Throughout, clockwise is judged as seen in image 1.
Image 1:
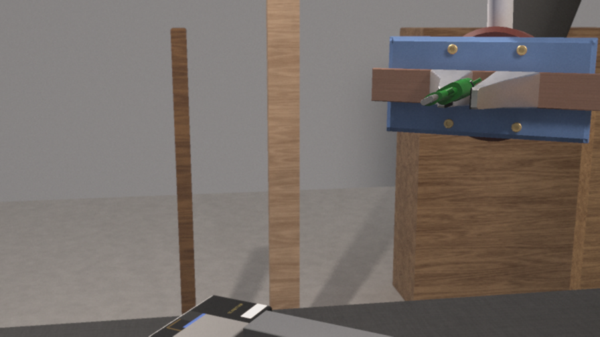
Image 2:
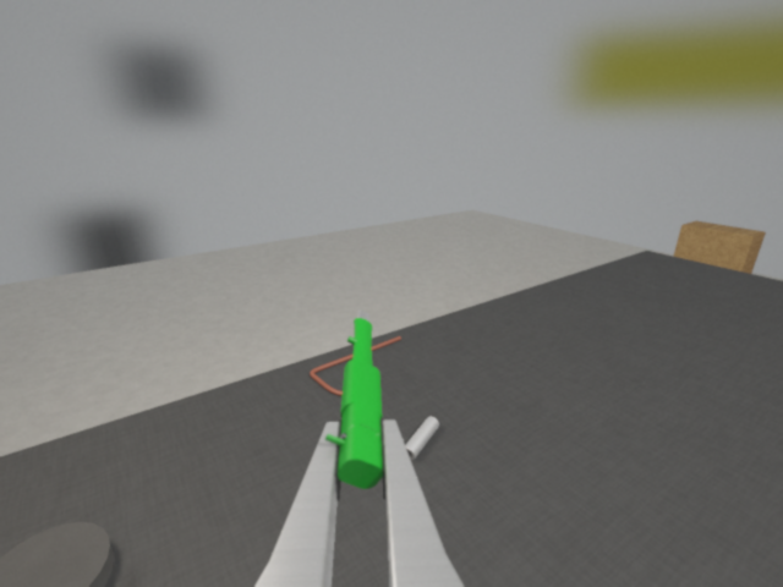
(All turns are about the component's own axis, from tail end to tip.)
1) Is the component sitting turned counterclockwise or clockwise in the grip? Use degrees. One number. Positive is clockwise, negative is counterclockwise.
-30

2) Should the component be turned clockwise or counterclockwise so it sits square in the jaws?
clockwise

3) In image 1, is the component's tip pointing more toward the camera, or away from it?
toward
